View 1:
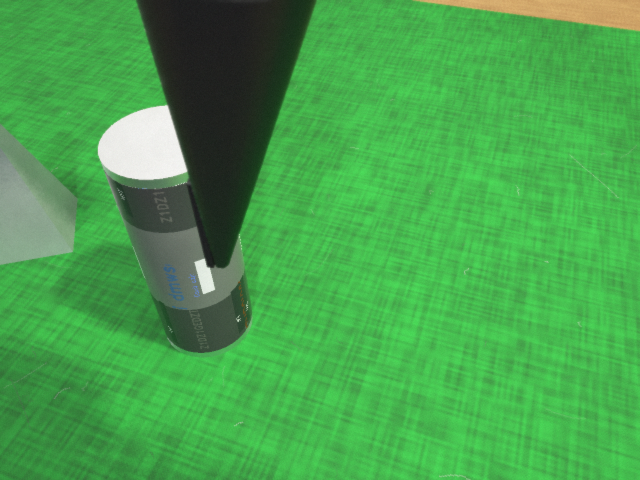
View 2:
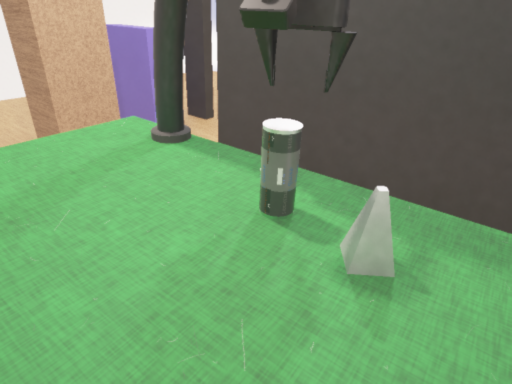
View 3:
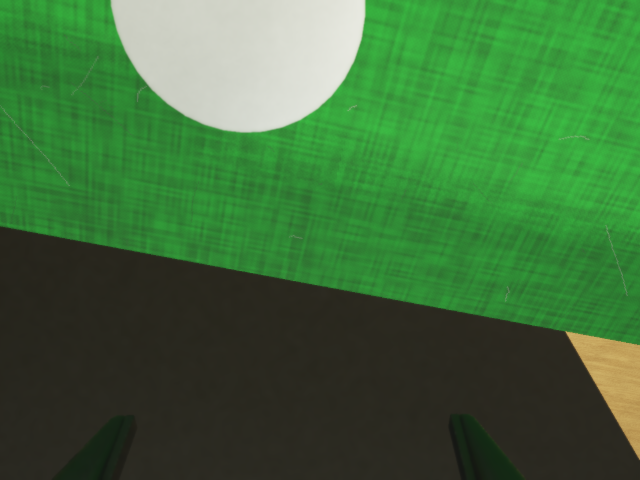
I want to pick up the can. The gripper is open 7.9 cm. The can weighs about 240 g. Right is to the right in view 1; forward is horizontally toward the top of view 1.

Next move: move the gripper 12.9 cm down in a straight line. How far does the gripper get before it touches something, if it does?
About 12.0 cm
